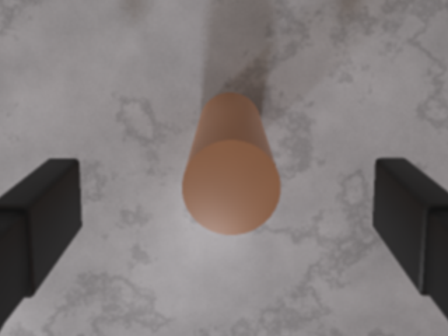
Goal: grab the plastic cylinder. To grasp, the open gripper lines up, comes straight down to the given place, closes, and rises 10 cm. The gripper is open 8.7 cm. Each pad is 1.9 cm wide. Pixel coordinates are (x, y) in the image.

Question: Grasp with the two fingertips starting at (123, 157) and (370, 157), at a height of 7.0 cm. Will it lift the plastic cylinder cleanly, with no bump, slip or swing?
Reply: Yes
